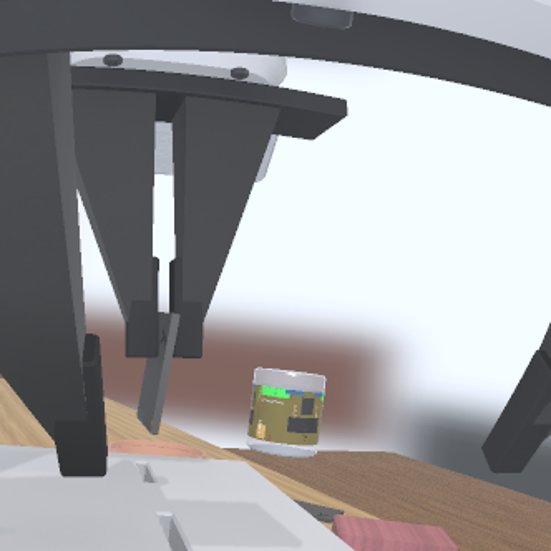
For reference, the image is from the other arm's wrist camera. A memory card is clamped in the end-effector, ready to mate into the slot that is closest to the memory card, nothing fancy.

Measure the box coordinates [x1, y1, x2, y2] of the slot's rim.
[136, 461, 156, 482]
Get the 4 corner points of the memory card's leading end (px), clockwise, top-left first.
(136, 417), (143, 418), (158, 435), (150, 434)
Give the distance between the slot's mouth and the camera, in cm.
16.3 cm
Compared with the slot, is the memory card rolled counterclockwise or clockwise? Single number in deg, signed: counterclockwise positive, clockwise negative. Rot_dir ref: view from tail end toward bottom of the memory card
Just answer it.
4
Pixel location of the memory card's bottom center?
(146, 425)
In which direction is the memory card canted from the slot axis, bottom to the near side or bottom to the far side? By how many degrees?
far side, 2 degrees
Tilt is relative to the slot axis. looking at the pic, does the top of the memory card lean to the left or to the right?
right
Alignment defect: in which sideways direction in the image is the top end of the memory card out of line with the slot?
Right
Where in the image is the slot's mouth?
(145, 471)
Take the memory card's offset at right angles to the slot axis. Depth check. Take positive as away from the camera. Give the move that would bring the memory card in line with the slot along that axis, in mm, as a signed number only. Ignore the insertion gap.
-6.9
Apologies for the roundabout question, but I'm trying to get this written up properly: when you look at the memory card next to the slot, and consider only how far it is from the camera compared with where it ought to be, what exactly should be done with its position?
Move it closer to the camera
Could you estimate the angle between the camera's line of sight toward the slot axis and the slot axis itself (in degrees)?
77 degrees
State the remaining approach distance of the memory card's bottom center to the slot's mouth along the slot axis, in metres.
0.0115 m
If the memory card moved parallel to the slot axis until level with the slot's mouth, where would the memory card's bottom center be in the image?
(142, 465)
